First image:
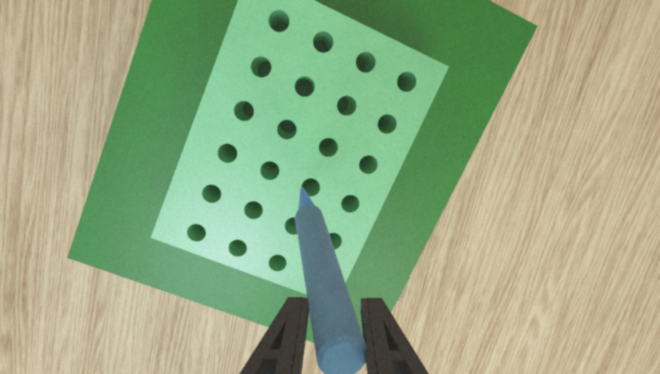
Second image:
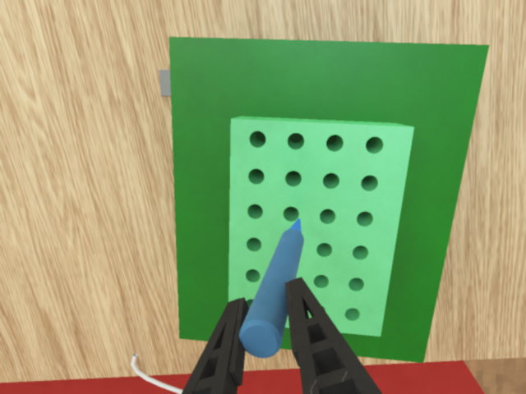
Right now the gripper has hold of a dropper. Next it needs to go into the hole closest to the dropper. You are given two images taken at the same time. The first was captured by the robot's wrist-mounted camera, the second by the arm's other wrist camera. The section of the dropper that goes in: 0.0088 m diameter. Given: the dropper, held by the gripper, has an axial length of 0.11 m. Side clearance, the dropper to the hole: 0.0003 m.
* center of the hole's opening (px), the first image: [310, 187]
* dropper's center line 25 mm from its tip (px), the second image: [294, 233]
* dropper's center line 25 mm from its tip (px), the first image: [306, 209]
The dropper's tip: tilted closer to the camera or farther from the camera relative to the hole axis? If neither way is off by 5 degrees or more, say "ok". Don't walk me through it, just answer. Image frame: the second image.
ok
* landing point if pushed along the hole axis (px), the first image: [302, 184]
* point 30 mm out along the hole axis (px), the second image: [290, 233]
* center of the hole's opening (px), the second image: [291, 214]
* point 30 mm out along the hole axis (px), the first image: [312, 204]
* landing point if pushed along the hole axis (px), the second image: [298, 214]
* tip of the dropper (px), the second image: [298, 219]
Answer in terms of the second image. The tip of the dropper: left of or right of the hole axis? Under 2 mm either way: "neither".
right
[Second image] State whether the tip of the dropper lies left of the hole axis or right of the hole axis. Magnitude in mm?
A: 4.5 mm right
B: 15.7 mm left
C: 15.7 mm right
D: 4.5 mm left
A
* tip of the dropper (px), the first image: [302, 189]
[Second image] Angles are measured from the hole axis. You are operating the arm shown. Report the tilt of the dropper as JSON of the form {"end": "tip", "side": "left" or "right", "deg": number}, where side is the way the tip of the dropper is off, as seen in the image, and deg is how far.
{"end": "tip", "side": "right", "deg": 6}
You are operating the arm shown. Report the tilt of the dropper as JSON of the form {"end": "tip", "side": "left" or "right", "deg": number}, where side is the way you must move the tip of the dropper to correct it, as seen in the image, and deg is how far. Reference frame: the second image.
{"end": "tip", "side": "left", "deg": 6}
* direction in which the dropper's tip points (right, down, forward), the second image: [0.19, -0.21, 0.96]
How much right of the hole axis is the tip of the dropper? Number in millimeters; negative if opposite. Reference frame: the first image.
-4.2
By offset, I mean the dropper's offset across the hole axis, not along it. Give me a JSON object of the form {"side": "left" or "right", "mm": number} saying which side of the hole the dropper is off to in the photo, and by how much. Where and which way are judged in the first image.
{"side": "left", "mm": 4.2}
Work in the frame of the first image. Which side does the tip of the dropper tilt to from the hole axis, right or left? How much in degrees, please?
4 degrees left
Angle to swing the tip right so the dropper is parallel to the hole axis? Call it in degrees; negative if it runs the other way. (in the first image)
4
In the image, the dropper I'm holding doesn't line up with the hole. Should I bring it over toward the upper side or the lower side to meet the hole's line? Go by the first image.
lower
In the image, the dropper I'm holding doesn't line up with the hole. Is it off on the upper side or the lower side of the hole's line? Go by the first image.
upper
